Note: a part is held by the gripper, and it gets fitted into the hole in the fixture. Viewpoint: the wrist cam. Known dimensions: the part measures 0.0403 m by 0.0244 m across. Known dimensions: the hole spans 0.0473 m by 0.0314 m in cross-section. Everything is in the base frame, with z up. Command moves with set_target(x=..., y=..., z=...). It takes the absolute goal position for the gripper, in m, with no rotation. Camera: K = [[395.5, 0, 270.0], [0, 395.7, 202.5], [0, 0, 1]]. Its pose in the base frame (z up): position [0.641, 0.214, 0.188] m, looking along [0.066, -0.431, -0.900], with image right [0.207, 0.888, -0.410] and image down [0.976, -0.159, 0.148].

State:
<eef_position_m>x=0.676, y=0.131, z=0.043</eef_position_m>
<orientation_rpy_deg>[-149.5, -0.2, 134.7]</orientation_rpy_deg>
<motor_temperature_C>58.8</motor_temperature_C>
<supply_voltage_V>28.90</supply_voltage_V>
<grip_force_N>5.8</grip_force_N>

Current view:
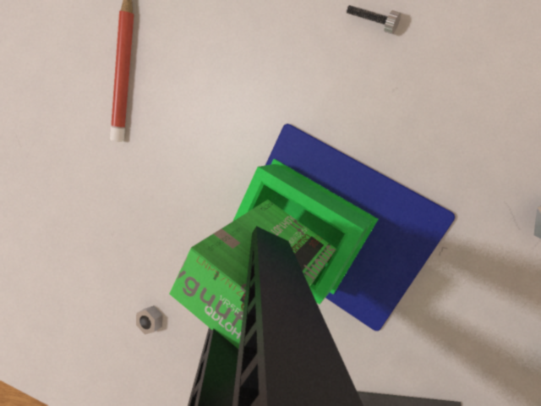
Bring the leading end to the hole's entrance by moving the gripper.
set_target(x=0.673, y=0.130, z=0.040)

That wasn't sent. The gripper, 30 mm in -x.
set_target(x=0.646, y=0.131, z=0.043)
